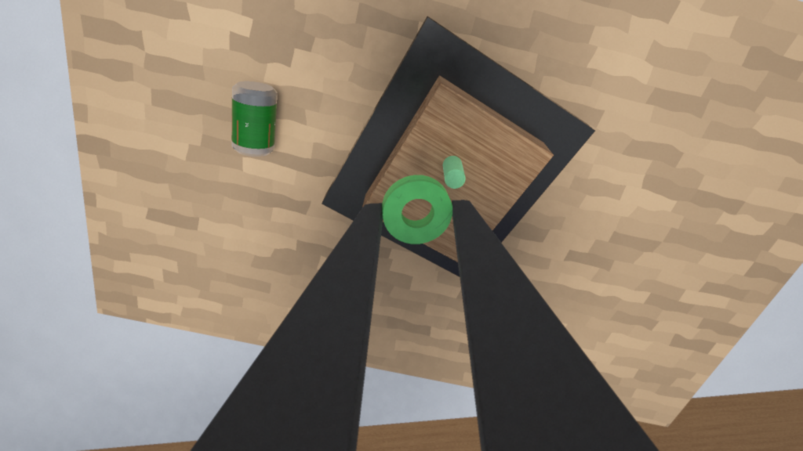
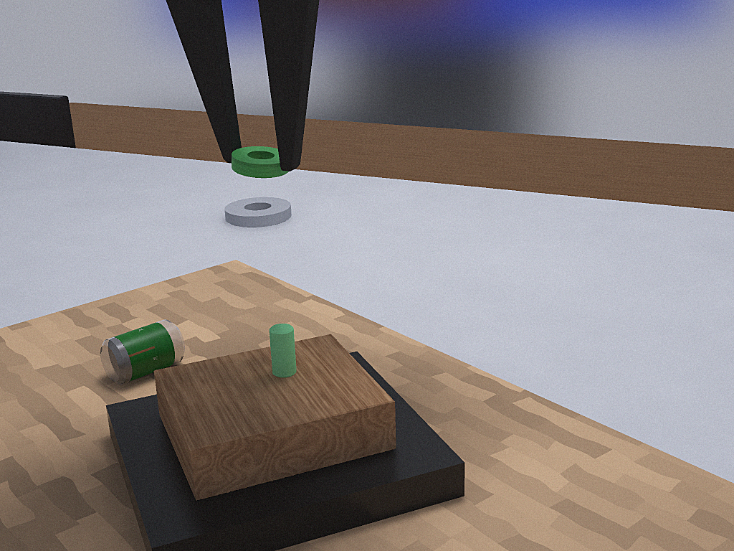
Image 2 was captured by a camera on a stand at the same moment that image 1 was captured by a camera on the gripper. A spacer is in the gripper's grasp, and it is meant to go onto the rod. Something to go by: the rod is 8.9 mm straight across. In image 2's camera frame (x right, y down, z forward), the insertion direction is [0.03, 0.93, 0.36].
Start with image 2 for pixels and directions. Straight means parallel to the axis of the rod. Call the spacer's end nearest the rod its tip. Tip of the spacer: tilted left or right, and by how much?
Left by 5.6°
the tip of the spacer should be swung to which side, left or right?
right
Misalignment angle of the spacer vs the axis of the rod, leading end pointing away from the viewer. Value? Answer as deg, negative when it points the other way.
4.4
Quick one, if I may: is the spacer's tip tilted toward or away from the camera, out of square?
Away
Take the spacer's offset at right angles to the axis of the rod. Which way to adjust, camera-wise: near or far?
Near.
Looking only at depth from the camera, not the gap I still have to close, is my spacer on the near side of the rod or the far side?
It's on the far side.
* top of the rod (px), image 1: (455, 179)
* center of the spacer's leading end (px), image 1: (415, 206)
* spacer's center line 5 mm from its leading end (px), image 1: (417, 213)
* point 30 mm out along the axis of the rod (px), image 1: (461, 211)
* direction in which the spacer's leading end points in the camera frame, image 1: [-0.09, -0.47, 0.88]
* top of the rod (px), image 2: (281, 327)
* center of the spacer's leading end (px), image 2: (260, 168)
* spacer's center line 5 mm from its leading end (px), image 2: (260, 155)
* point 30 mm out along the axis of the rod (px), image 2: (275, 249)
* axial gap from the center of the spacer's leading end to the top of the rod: 54 mm
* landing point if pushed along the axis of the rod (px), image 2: (271, 305)
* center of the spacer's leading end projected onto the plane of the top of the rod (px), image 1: (416, 149)
